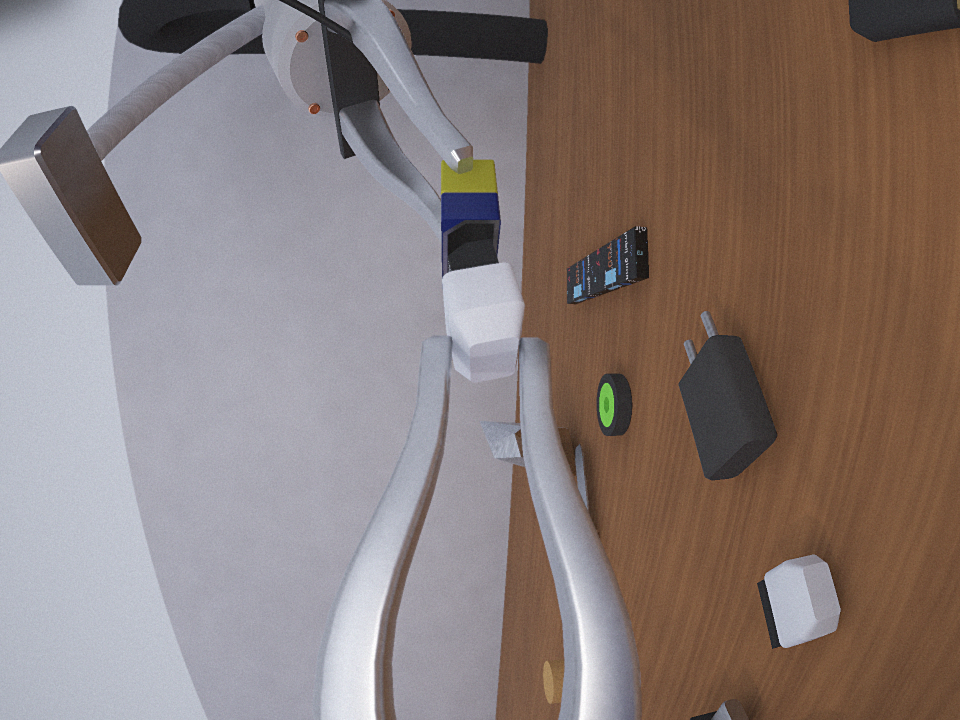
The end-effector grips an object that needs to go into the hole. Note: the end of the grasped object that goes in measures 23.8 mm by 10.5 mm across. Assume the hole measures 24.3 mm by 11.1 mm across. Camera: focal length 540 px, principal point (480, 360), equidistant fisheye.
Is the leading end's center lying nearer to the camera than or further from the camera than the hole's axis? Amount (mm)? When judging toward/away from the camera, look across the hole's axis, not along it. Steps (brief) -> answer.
Leading end at (469, 273), hole at (469, 257)
Gap along the axis ≈ 3.5 mm
Pushed straight in, it lands at (469, 262)
Its miss has a component of 4.9 px further from the camera
Scale that way ≈ 2.6 px/mm
Offset = 4.9 / 2.6 = 1.9 mm
Answer: 1.9 mm further

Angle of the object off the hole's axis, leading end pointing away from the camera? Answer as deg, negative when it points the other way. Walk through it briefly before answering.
Leading end at (469, 273)
20 mm back along its center line: (487, 338)
If it were straight, that would be at (472, 339)
The difference has a component of 1.1 px further from the camera
At about 2.38 px/mm, that's 1.1 / 2.38 = 0.5 mm
Its rear end leans asin(0.5 / 20) = 1° that way, so its leading end points nearer to the camera
Answer: -1

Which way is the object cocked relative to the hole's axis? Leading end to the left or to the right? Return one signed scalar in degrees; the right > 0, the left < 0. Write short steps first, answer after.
Leading end at (469, 273)
20 mm back along its center line: (487, 338)
If it were straight, that would be at (472, 339)
The difference has a component of 14.9 px to the right
At about 4.34 px/mm, that's 14.9 / 4.34 = 3.4 mm
Its rear end leans asin(3.4 / 20) = 10° that way, so its leading end points to the left
Answer: -10

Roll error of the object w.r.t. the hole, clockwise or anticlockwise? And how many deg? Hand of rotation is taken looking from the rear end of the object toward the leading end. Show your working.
Across its leading end, its midline runs from (448, 276) to (489, 269)
Matched to the hole, that would run from (448, 276) to (489, 270)
So it's rolled about 2° anticlockwise
Answer: 2° anticlockwise
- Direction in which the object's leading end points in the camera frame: [-0.22, -0.85, 0.49]
